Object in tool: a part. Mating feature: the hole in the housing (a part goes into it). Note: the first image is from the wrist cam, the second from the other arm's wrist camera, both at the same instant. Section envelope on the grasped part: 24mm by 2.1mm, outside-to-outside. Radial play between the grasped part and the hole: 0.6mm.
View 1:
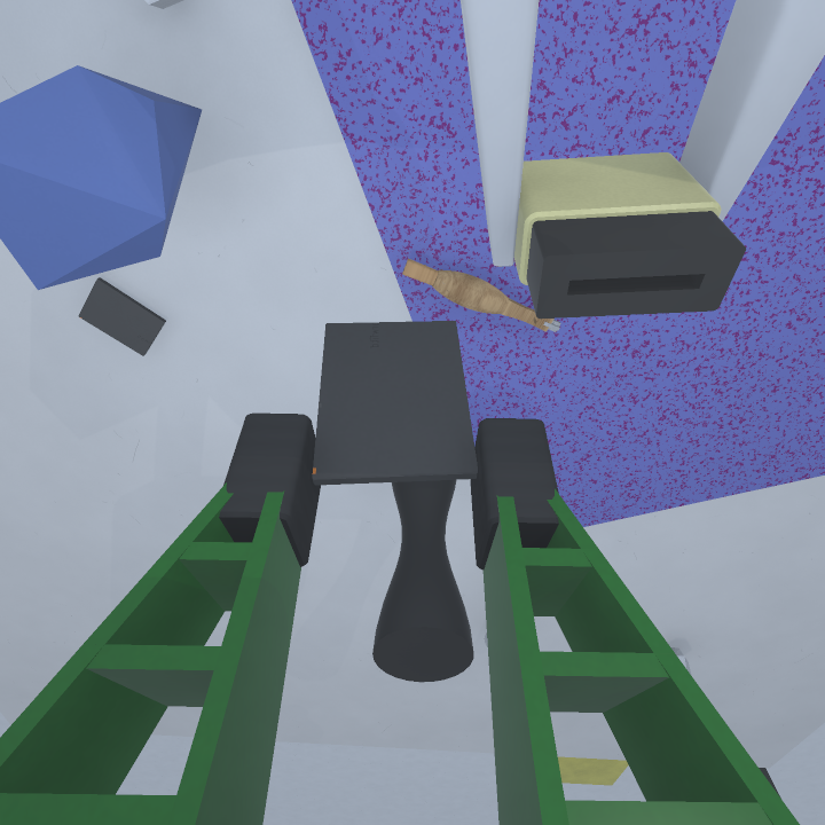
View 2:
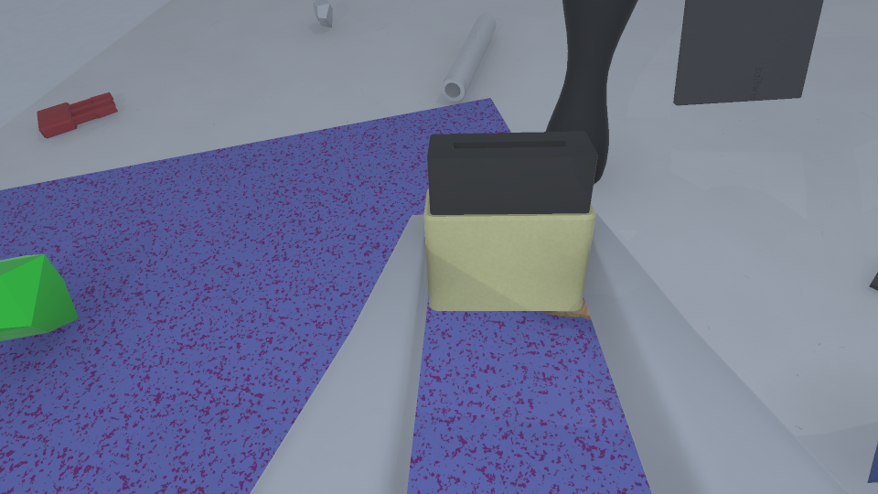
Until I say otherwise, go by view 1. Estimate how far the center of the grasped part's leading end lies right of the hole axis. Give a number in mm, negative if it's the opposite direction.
-45.4

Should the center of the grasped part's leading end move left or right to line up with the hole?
right

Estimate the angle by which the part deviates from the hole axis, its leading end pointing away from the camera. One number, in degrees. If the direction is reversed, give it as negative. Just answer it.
-7.4

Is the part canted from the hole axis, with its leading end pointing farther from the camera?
no

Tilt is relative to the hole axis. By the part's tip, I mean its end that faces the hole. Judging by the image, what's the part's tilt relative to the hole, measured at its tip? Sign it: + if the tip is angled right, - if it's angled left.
-1.8°

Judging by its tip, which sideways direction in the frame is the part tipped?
Left

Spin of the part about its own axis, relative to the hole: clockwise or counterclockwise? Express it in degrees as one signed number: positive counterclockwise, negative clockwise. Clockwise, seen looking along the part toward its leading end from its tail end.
-5.0
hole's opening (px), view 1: (634, 284)
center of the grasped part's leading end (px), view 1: (391, 325)
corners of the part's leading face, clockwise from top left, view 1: (325, 322), (455, 319), (454, 328), (327, 330)
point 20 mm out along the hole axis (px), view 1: (671, 352)
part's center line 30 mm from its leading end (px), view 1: (395, 467)
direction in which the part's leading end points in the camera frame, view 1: [-0.06, -0.80, 0.60]
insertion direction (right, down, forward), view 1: [0.01, -0.72, 0.69]
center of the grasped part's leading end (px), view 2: (735, 101)
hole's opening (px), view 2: (509, 144)
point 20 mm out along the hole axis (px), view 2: (513, 50)
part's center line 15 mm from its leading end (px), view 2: (748, 23)
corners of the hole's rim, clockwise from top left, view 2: (453, 142), (565, 140), (568, 146), (453, 148)
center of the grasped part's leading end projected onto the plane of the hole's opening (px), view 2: (723, 139)
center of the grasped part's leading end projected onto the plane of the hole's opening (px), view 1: (393, 298)
